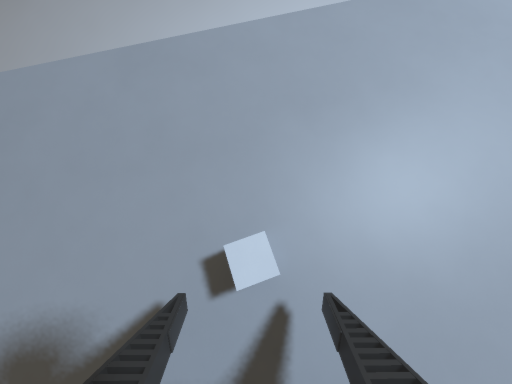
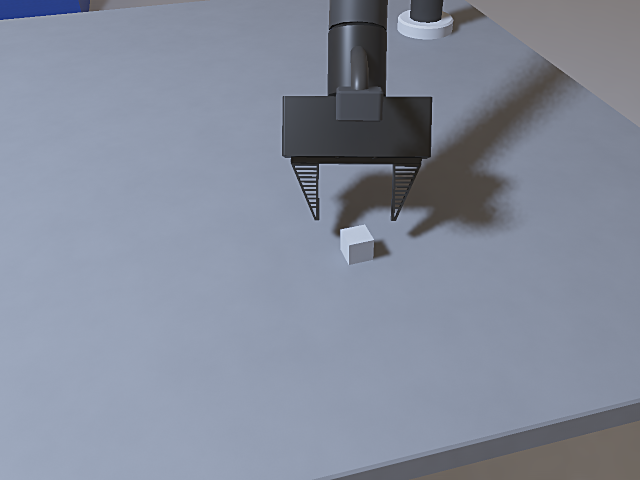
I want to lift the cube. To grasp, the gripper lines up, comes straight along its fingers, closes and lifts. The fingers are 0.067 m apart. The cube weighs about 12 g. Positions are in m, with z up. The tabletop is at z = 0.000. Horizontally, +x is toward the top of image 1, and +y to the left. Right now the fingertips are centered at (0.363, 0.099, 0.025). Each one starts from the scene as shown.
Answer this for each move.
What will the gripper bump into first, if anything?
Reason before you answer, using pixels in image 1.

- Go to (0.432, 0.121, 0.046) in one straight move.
Path of the gripper's tip: (254, 301) to (210, 155)
Height above the table: 0.025 m to 0.046 m
Nothing is in the way.
Answer: Nothing

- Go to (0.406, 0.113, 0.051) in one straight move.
Path of the gripper's tip: (254, 301) to (222, 205)
Height above the table: 0.025 m to 0.051 m
Nothing is in the way.
Answer: Nothing

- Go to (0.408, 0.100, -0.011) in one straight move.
Path of the gripper's tip: (254, 301) to (254, 222)
Height above the table: 0.025 m to -0.011 m
After 0.035 m, a finger hits the table at (197, 253).
Answer: The table
